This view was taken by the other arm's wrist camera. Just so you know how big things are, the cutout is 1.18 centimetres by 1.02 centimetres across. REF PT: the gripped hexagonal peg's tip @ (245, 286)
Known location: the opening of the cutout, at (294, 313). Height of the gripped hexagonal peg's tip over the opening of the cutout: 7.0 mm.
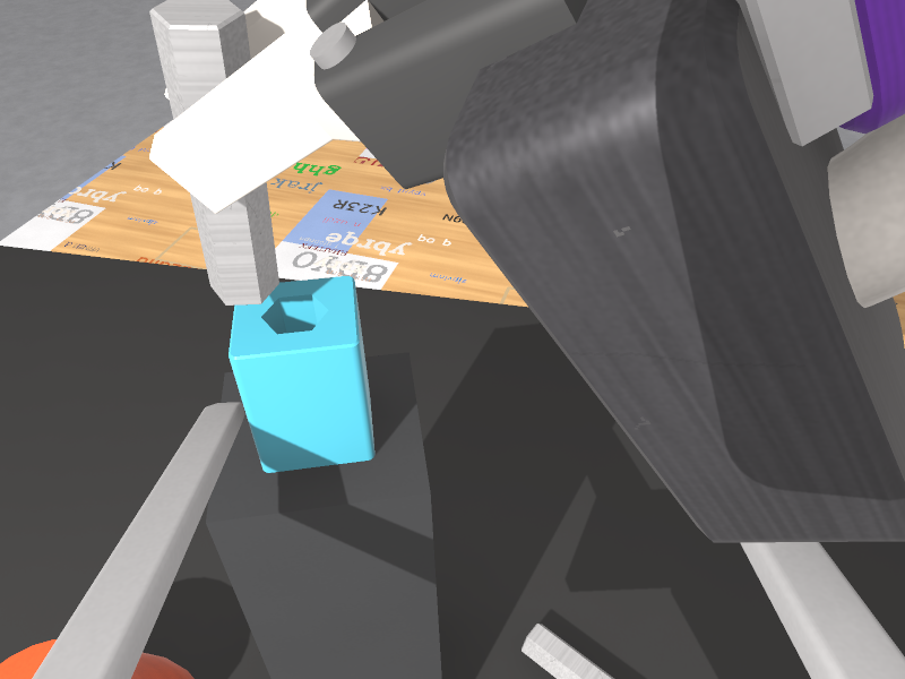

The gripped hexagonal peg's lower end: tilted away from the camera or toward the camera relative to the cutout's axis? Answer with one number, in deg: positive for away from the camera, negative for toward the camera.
6.8
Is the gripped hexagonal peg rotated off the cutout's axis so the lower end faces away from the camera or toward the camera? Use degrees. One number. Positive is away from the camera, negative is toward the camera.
6.8
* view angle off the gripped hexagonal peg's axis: 47.9 deg
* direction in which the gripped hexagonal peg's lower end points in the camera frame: [-0.08, 0.68, 0.73]
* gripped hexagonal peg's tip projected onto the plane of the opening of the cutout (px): (253, 318)
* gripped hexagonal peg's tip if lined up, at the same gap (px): (288, 281)
